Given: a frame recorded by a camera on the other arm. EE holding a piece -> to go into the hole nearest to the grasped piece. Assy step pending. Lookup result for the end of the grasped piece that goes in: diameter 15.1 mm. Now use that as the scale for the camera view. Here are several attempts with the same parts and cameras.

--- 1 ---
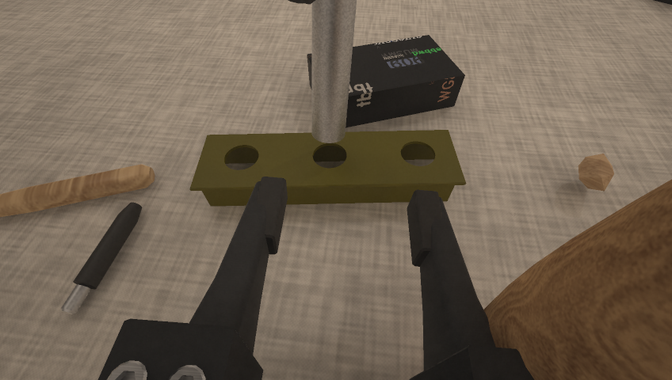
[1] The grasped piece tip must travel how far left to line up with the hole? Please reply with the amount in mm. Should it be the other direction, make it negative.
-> 0
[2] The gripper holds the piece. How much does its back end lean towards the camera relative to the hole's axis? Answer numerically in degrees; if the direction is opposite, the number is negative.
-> -9
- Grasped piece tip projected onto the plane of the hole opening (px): [329, 152]
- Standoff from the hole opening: 13 mm

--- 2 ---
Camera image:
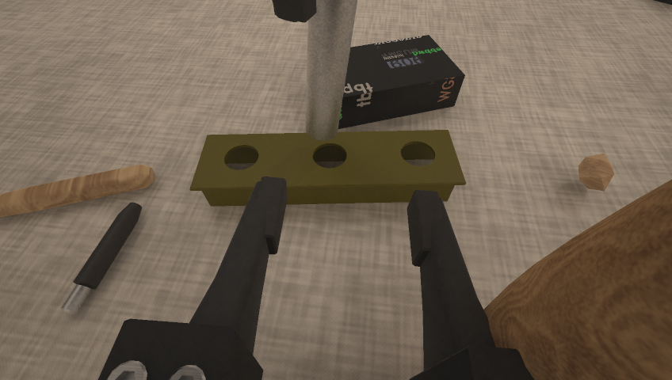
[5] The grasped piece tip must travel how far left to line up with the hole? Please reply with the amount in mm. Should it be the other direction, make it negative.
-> -3
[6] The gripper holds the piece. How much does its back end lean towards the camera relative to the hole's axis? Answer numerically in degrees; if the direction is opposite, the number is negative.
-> 4
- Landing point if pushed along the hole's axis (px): [322, 147]
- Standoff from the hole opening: 13 mm

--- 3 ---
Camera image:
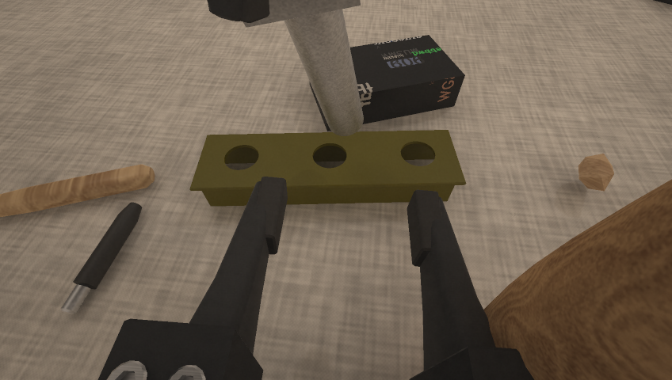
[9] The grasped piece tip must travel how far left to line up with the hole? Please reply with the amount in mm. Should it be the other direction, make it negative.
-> 7
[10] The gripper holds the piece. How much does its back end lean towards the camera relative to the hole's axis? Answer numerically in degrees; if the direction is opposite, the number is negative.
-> 20
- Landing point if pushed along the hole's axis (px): [344, 158]
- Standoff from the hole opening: 24 mm

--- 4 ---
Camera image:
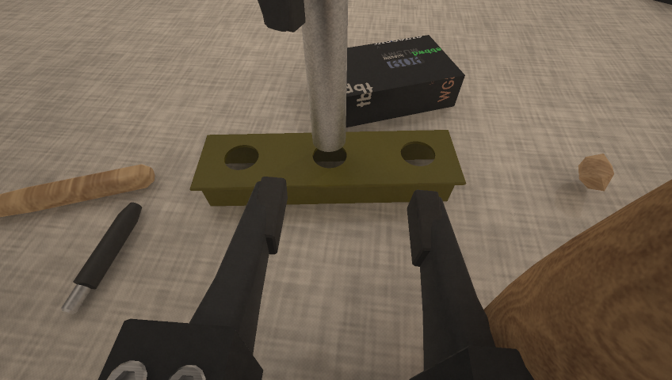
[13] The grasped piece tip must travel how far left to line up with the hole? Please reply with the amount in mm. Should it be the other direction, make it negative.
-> 0
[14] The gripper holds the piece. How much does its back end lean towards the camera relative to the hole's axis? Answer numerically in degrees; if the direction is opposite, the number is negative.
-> 0
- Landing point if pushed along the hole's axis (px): [329, 155]
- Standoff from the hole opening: 10 mm

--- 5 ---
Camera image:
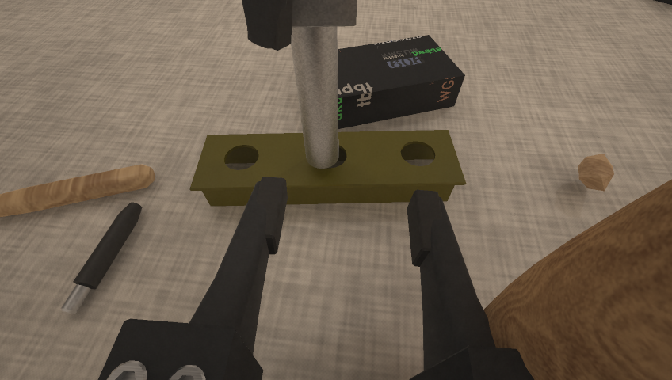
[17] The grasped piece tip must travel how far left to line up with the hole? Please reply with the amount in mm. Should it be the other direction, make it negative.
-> -3
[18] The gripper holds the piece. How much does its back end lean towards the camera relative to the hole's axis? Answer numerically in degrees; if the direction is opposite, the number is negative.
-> 1
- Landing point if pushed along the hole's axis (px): [322, 162]
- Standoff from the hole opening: 4 mm

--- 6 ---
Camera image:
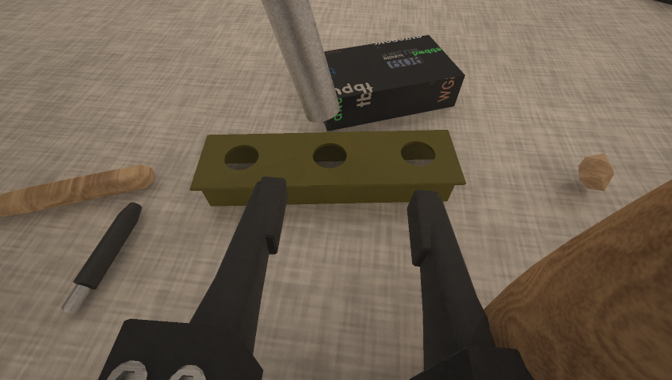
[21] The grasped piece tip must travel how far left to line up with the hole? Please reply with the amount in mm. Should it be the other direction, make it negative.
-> -2
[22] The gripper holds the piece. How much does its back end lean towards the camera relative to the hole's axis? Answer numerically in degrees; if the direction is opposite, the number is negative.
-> -8
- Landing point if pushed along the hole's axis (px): [325, 150]
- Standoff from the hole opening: 24 mm

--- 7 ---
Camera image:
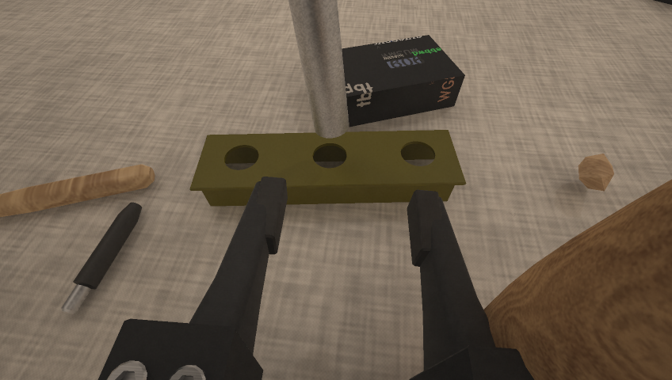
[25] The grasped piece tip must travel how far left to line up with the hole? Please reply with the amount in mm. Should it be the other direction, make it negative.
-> 1
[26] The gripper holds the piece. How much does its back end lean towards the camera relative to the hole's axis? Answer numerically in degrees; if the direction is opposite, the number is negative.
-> -3
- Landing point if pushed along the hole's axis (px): [332, 156]
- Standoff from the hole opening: 19 mm

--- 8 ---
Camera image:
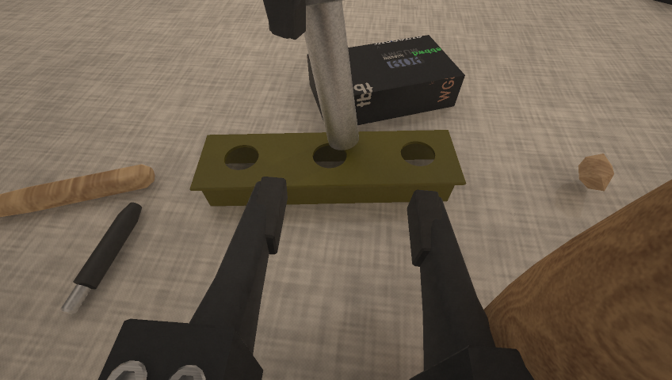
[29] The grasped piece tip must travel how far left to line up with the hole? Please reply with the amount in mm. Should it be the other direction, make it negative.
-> 7
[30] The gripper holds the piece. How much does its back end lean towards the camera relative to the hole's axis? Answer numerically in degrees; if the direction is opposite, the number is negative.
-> -2
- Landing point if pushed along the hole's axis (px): [343, 144]
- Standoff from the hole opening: 4 mm
